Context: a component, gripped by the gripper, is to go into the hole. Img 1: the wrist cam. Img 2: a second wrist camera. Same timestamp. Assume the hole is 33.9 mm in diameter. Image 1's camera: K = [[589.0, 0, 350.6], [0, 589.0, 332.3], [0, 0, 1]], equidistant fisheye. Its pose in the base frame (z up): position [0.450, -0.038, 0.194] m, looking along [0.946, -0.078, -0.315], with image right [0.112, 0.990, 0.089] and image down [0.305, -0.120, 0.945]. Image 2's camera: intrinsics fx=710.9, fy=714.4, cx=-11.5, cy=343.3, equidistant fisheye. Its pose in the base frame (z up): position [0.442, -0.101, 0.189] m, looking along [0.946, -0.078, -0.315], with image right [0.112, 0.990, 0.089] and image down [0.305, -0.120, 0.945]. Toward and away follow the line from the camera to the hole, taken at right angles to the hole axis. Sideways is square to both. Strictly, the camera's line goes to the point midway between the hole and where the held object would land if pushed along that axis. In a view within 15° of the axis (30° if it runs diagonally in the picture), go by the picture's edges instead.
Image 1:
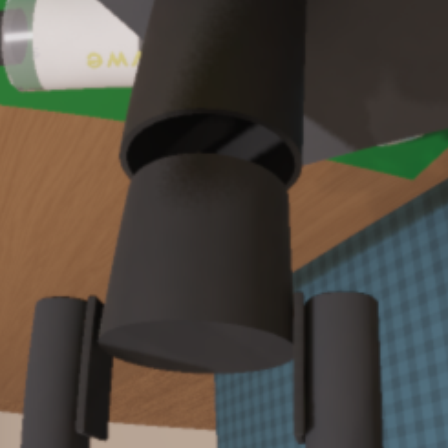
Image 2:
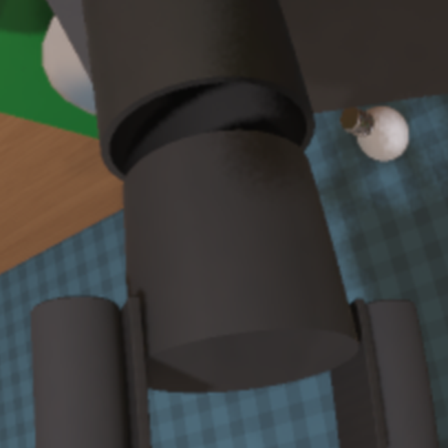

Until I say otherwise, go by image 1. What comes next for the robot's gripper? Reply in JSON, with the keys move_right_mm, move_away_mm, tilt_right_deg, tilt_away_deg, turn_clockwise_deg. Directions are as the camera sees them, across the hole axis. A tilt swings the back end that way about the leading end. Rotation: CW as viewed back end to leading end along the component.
{"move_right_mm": -0.3, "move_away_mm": -0.2, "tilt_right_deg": 0, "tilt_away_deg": 0, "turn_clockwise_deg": 0}
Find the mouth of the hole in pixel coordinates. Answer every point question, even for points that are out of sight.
(210, 165)
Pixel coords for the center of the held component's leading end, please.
(208, 198)
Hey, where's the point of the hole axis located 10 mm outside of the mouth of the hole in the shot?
(206, 209)
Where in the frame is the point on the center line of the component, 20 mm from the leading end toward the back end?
(200, 295)
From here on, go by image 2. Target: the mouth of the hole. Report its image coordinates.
(209, 143)
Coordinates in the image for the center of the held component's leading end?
(217, 183)
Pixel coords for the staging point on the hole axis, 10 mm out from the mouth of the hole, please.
(218, 196)
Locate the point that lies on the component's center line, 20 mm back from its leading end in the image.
(235, 299)
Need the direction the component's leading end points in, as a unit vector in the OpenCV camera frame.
[-0.02, -0.96, 0.29]
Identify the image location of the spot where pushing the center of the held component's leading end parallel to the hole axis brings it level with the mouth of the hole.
(209, 144)
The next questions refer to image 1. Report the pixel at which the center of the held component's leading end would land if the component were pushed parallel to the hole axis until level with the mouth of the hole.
(211, 165)
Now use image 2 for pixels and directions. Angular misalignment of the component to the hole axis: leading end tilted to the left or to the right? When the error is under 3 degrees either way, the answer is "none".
none
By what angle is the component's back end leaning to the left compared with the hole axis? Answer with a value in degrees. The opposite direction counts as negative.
0
